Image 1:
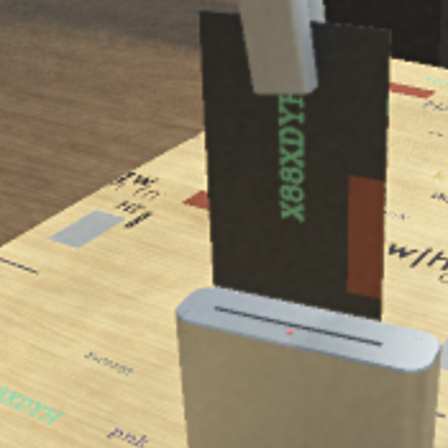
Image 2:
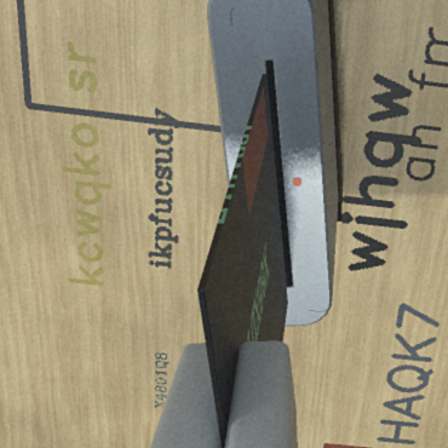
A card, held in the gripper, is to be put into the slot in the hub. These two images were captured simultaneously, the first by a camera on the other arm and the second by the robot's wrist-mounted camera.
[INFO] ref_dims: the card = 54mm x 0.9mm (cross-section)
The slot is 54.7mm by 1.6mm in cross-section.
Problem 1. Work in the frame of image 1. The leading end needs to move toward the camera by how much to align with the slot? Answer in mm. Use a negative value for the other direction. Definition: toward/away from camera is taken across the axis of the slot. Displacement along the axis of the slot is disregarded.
0
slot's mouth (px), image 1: (295, 325)
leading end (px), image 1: (295, 303)
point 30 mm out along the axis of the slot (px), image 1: (293, 236)
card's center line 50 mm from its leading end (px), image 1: (292, 146)
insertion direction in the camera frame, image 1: [-0.01, 0.86, 0.51]
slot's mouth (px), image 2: (280, 182)
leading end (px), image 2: (276, 196)
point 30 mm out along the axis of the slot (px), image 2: (268, 244)
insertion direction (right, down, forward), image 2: [-0.01, -0.54, 0.84]
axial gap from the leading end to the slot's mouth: 8 mm
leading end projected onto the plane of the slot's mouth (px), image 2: (279, 182)
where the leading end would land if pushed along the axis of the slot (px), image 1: (295, 325)
